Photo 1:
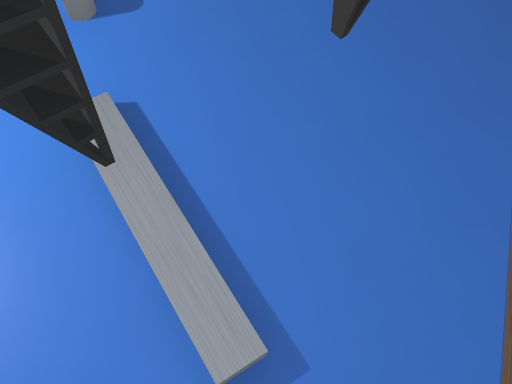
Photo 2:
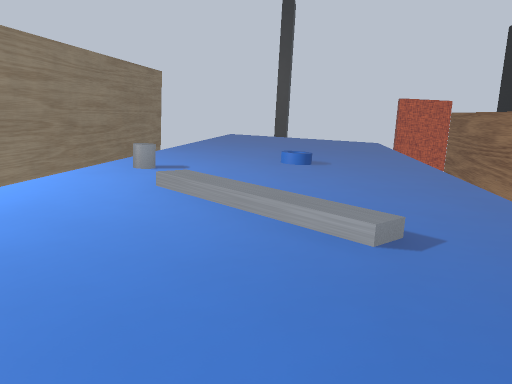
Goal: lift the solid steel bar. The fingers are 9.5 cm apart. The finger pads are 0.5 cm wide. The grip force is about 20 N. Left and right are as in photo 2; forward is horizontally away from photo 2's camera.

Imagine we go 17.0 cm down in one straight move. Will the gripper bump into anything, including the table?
No.
